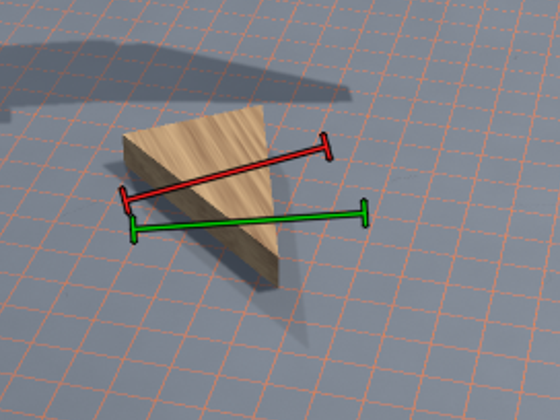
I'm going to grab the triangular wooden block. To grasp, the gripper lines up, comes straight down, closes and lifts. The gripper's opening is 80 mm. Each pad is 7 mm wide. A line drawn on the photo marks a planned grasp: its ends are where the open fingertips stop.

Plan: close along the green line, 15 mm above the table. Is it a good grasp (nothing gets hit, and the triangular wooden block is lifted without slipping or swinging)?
No.
